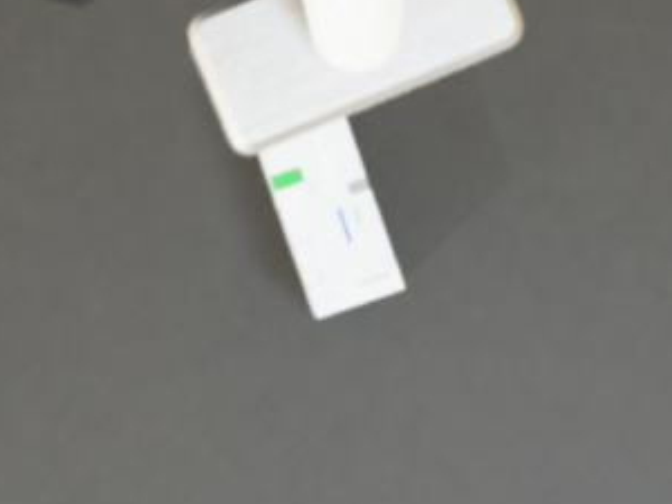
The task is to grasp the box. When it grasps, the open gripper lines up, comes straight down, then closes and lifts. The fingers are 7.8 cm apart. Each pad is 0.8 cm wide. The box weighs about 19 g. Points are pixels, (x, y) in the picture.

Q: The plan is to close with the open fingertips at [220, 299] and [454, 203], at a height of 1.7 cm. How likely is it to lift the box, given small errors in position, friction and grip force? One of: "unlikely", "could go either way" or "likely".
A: likely
